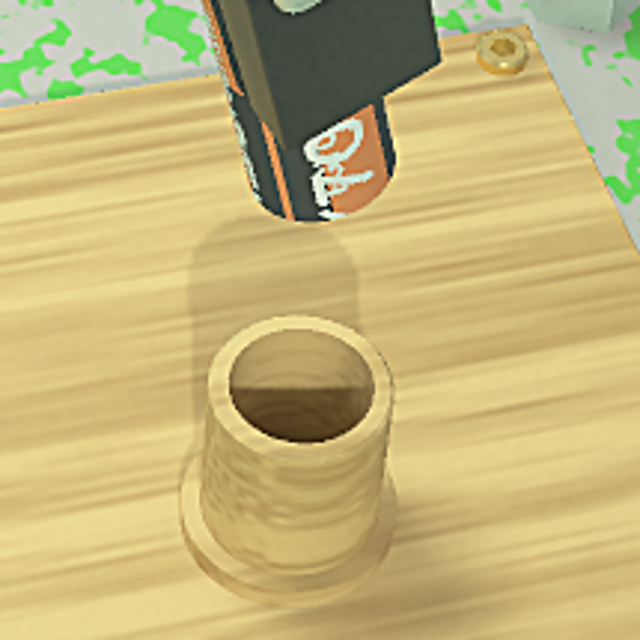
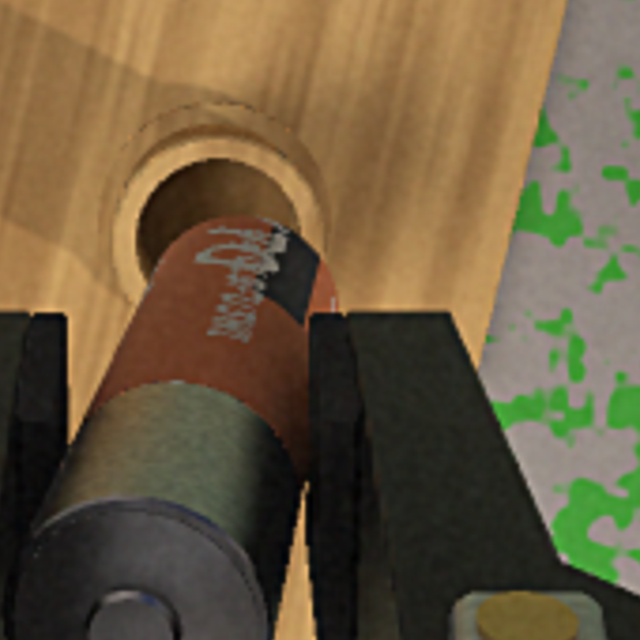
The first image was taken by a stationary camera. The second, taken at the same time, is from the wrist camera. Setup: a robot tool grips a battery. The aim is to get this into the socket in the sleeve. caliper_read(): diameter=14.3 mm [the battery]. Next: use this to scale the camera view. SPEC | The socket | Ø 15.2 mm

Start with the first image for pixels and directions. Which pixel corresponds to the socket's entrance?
[301, 385]

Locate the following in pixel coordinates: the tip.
[322, 170]

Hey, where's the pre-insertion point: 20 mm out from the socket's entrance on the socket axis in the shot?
[315, 255]

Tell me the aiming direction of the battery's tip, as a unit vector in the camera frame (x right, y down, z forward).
[0.16, 0.75, 0.64]

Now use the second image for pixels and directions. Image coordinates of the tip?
[243, 305]

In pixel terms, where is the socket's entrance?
[218, 241]

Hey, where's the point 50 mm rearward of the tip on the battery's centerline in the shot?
[135, 626]

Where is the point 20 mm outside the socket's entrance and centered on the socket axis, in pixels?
[223, 269]

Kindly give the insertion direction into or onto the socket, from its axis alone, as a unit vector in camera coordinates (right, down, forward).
[0.00, -0.01, 1.00]

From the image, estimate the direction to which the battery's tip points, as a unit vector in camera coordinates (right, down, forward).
[0.14, -0.21, 0.97]

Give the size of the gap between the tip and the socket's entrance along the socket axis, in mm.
33.8 mm

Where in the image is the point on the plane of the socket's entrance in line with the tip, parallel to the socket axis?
[232, 252]

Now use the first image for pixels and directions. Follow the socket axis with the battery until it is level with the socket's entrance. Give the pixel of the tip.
[299, 396]

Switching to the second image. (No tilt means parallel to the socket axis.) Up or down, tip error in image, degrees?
Up 11°

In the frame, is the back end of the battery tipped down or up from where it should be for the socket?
down

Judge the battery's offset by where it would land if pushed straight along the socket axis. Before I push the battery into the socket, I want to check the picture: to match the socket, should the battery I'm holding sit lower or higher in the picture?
higher

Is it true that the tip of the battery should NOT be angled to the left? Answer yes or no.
no

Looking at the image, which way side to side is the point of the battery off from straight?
Right
